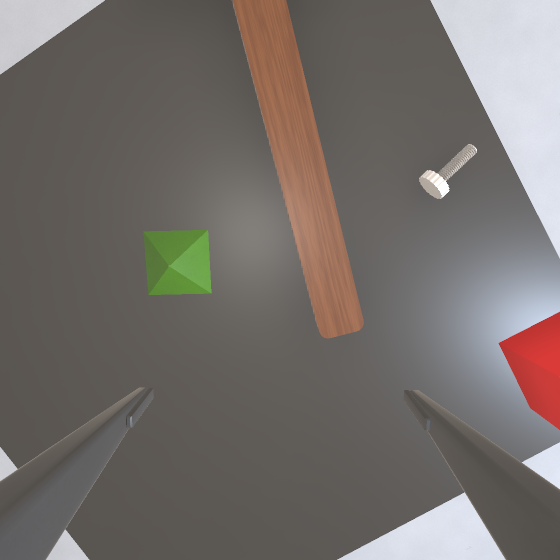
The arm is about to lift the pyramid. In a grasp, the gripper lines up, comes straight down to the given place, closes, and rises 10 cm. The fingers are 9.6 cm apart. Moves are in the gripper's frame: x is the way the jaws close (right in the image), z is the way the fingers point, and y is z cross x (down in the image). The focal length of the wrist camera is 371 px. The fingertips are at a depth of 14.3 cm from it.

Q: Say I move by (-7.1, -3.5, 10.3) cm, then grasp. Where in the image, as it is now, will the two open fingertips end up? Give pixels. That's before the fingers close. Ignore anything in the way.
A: (96, 267) and (244, 269)

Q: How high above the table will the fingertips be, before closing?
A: 1.4 cm

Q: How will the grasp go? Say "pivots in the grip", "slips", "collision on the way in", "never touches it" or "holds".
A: slips

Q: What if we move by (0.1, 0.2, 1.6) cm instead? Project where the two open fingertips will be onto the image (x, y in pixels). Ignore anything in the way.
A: (170, 380) and (394, 382)

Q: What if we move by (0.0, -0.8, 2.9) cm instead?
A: (175, 348) and (384, 350)

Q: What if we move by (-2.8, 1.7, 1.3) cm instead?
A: (100, 415) and (325, 417)

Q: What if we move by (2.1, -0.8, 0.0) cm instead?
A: (208, 373) and (460, 375)

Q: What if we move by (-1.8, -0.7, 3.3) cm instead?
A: (138, 345) and (343, 347)

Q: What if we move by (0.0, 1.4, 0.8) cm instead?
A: (161, 415) and (395, 417)

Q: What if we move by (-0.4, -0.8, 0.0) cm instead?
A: (143, 372) and (395, 374)

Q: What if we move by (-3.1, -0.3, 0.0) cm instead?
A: (73, 385) and (323, 387)
